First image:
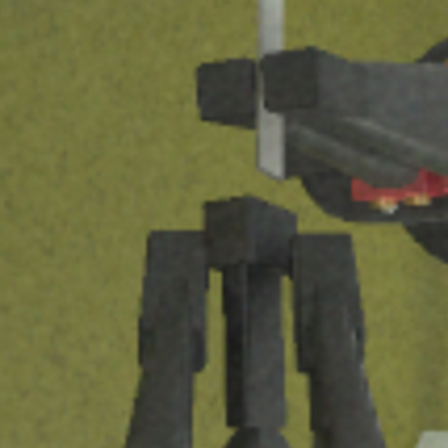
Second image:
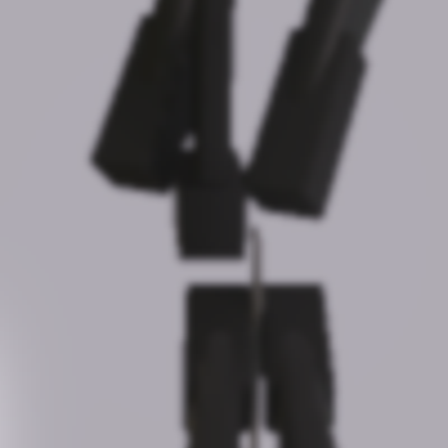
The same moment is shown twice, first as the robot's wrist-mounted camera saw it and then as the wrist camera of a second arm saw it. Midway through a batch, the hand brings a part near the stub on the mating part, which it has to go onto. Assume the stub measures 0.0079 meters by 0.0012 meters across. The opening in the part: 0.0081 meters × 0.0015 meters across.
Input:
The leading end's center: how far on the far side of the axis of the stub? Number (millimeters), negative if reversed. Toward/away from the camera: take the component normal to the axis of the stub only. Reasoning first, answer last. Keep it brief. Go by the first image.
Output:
The first image: leading end at (250, 207), stub at (269, 174)
The second image: leading end at (208, 238), stub at (256, 236)
Let g be the gap along the axis, d the offset away from the first image's camera, and s the offset to the right in the first image
s ≈ -2.9 mm
In the first image it looks 5.0 mm out along the axis: 0.96 g + 0.27 d = 5.0
In the second image it looks -0.3 mm out along the axis: 0.93 g - 0.33 d - 0.14 s = -0.3
Solving: g = 2.6 mm, d = 9.4 mm
=> 9.4
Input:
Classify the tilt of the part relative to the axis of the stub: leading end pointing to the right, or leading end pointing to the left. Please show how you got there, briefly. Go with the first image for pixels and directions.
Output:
Leading end at (250, 207)
30 mm back along its center line: (256, 407)
If it were straight, that would be at (248, 407)
The difference has a component of 7.3 px to the right
At about 6.85 px/mm, that's 7.3 / 6.85 = 1.1 mm
Its rear end leans asin(1.1 / 30) = 2° that way, so its leading end points to the left
=> left
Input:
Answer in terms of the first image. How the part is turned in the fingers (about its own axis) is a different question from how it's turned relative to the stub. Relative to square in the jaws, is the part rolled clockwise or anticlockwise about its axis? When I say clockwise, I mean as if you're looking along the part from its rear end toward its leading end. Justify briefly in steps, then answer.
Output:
Across its leading end, its midline runs from (226, 211) to (275, 203)
Square in the fingers, that would run from (222, 208) to (278, 206)
So it's rolled about 31° anticlockwise
=> anticlockwise
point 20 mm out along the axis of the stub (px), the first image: (269, 311)
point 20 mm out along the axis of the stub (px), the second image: (257, 92)
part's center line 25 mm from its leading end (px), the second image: (212, 48)
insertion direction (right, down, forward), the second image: [0.00, 0.94, 0.35]
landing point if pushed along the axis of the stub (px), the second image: (208, 257)
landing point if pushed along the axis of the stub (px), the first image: (250, 191)
